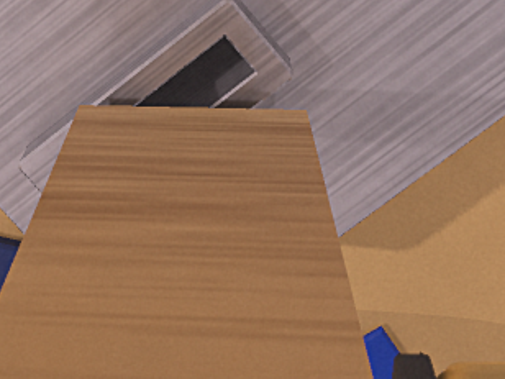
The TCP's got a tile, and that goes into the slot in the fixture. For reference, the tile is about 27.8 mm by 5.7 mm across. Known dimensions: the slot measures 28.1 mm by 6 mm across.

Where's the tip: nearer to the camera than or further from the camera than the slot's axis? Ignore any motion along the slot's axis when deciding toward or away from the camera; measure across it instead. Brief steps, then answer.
Tip at (192, 129), slot at (153, 122)
Gap along the axis ≈ 2.8 mm
Pushed straight in, it lands at (192, 119)
Its miss has a component of 6.9 px nearer to the camera
Scale that way ≈ 7.49 px/mm
Offset = 6.9 / 7.49 = 0.9 mm
Answer: nearer
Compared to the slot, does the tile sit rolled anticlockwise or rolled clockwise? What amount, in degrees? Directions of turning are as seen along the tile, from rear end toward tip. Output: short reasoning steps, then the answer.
Across its tip, its midline runs from (79, 126) to (305, 131)
Matched to the slot, that would run from (106, 195) to (280, 60)
So it's rolled about 40° clockwise
Answer: clockwise, 40°
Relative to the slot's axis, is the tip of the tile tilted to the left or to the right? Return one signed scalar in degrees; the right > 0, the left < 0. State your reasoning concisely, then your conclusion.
Tip at (192, 129)
30 mm back along its center line: (180, 273)
If it were straight, that would be at (184, 278)
The difference has a component of 4.3 px to the left
At about 11.4 px/mm, that's 4.3 / 11.4 = 0.4 mm
Its rear end leans asin(0.4 / 30) = 1° that way, so its tip points to the right
Answer: 1
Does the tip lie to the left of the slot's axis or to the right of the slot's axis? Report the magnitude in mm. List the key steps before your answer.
Tip at (192, 129), slot at (153, 122)
Gap along the axis ≈ 2.8 mm
Pushed straight in, it lands at (192, 119)
Its miss has a component of 38.5 px to the right
Scale that way ≈ 7.93 px/mm
Offset = 38.5 / 7.93 = 4.9 mm
Answer: right, 4.9 mm
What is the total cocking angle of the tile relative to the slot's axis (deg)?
1°
